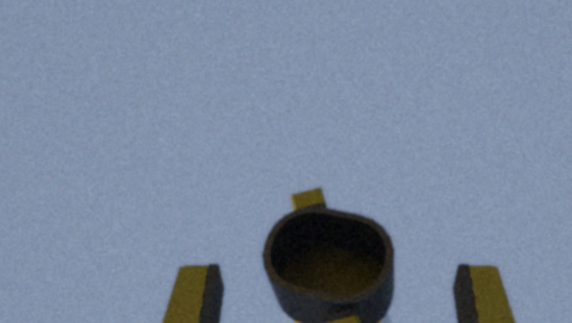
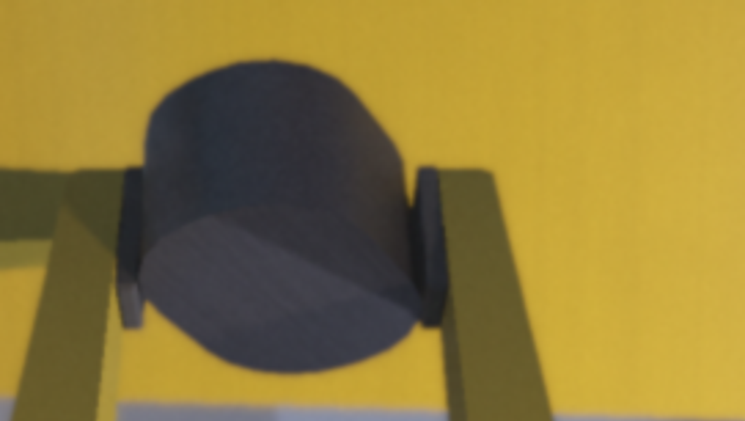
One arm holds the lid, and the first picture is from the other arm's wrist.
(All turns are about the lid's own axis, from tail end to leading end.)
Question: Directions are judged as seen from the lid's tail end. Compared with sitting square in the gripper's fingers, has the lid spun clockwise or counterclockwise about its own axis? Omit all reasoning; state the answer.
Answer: Counterclockwise

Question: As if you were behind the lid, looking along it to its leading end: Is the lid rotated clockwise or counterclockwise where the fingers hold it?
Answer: Counterclockwise

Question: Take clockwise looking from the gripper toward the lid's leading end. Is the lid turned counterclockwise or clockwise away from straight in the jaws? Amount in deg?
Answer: 30 deg counterclockwise

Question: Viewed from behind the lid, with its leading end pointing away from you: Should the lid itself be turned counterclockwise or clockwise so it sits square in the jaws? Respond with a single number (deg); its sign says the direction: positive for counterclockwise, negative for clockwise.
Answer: -30
